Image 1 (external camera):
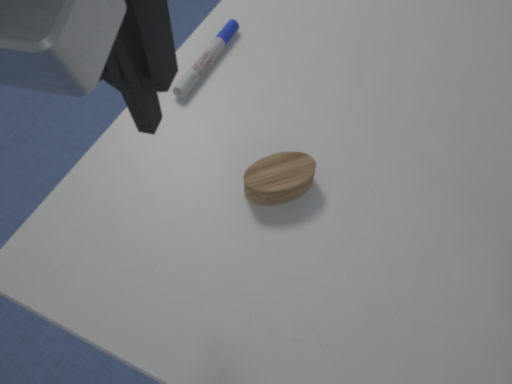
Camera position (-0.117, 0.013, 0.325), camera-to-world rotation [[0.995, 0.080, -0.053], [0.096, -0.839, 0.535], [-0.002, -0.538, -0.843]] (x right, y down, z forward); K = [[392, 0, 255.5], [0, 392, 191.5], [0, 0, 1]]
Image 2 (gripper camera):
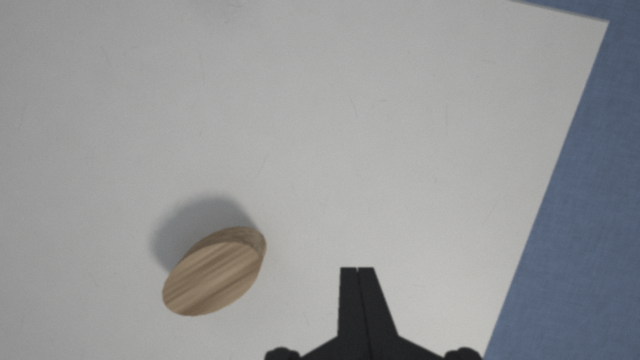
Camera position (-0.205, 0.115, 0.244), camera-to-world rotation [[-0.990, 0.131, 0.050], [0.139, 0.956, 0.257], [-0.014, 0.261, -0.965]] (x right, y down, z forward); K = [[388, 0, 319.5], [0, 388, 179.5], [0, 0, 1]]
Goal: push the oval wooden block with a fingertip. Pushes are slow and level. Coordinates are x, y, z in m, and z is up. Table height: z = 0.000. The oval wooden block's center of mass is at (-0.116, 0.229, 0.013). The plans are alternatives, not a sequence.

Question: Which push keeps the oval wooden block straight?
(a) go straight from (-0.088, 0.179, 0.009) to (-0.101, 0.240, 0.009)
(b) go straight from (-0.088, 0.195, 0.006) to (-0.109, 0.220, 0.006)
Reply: (b)

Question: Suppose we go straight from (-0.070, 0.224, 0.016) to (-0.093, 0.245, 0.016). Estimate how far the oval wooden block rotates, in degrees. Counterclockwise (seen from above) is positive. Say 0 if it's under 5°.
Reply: 24

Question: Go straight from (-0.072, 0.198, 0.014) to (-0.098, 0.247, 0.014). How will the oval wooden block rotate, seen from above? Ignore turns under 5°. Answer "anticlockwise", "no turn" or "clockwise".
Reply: anticlockwise

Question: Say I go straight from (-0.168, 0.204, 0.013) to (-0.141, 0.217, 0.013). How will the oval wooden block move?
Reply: It slides along with almost no turn.

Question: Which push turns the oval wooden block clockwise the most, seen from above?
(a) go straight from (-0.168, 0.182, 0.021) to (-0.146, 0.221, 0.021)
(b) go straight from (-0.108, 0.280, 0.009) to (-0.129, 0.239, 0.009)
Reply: (a)
